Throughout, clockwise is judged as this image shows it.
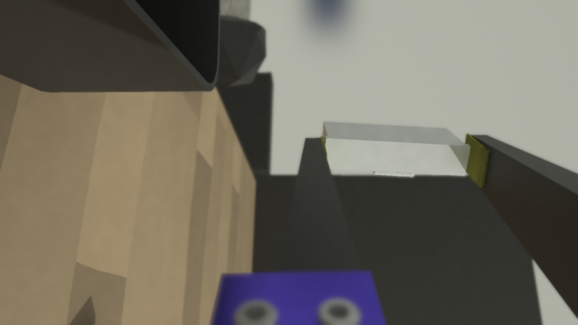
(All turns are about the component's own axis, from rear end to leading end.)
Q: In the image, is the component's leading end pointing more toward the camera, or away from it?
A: away
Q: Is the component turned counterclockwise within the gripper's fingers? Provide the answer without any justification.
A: no
